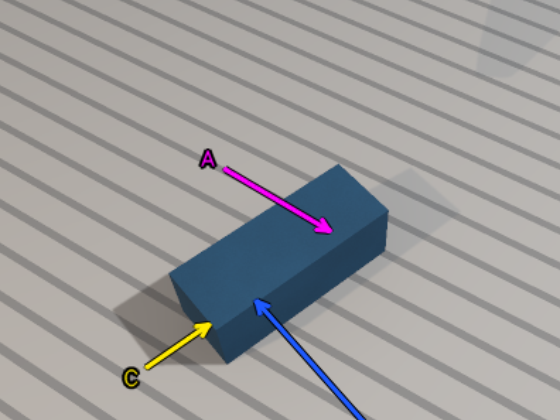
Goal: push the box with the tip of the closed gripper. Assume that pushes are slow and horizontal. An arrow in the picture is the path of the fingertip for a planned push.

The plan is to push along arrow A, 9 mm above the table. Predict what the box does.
It slides, and turns clockwise by about 20° (seen from above).
